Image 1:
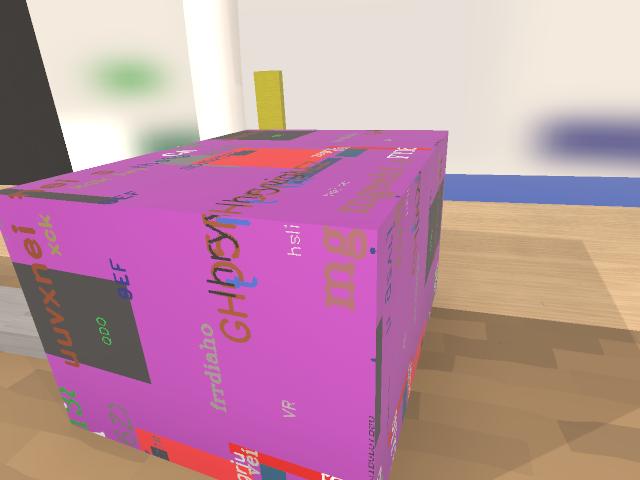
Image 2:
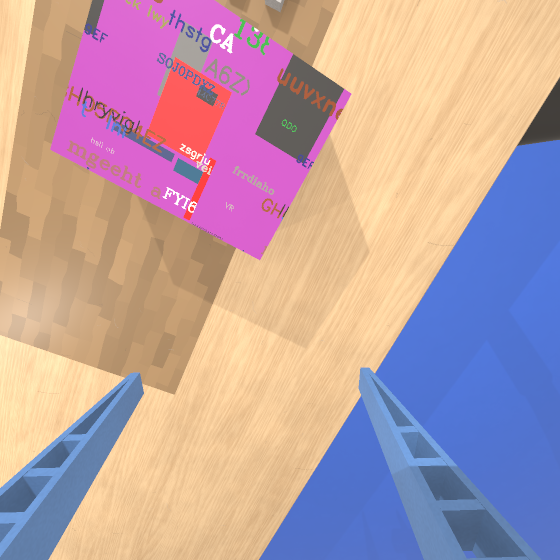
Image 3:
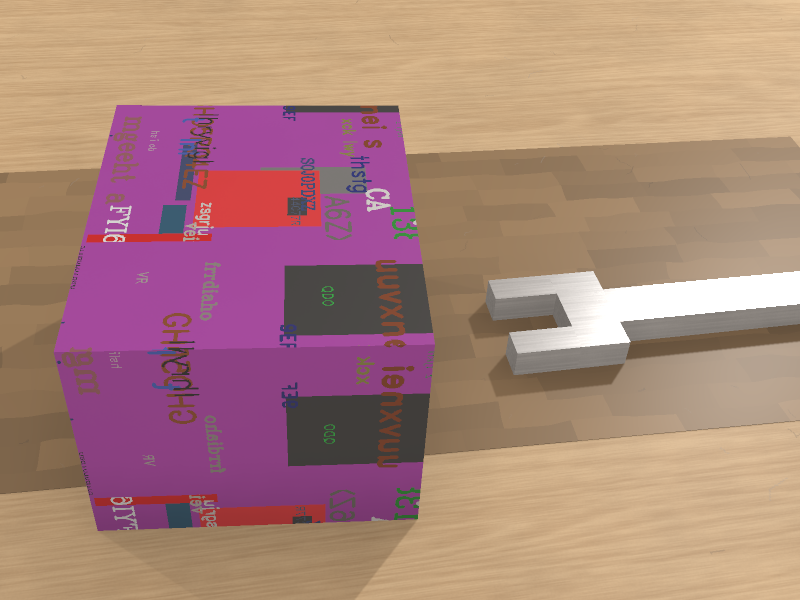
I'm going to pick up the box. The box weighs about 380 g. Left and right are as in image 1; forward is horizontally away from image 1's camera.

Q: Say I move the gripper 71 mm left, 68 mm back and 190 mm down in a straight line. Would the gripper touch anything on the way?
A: Yes.
